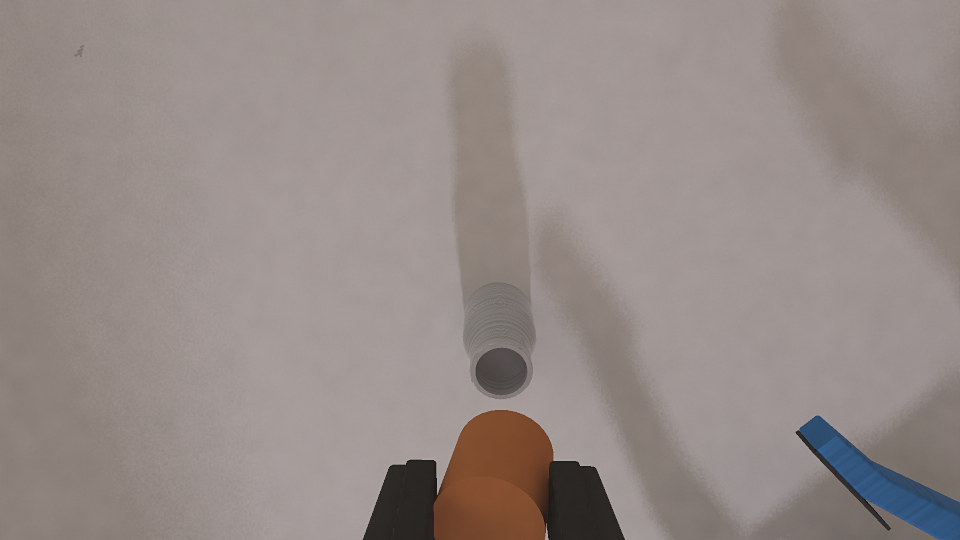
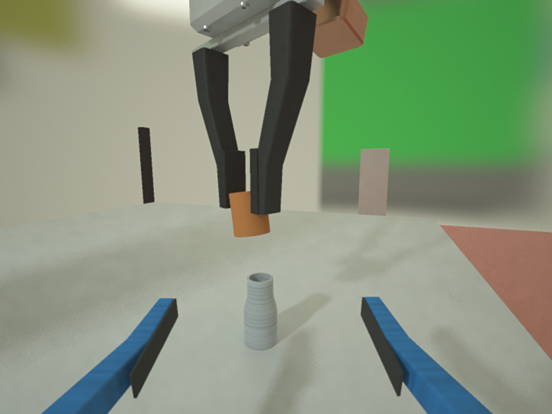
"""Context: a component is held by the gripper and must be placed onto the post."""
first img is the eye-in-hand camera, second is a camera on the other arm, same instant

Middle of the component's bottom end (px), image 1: [504, 452]
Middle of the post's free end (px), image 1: [501, 371]
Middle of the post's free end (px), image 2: [260, 277]
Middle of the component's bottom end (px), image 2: [252, 233]
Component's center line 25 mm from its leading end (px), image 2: [247, 194]
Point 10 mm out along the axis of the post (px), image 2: [259, 262]
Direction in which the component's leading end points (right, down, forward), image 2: [0.12, 0.99, 0.04]
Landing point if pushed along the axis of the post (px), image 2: [253, 280]
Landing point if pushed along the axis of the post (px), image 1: [501, 392]
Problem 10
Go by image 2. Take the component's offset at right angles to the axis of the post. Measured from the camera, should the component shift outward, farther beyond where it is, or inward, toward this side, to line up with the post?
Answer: Outward
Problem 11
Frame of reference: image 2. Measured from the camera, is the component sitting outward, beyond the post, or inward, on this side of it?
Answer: Inward
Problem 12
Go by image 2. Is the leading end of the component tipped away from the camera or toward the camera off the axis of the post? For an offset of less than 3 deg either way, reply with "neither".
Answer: Toward
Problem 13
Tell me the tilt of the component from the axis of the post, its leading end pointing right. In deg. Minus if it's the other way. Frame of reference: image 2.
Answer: 6.0
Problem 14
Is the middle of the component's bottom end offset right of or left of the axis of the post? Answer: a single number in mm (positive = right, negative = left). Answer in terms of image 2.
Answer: -5
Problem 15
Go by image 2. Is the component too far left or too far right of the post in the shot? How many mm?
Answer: Left, 5 mm
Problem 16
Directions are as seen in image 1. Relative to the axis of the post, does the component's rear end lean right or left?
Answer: Left
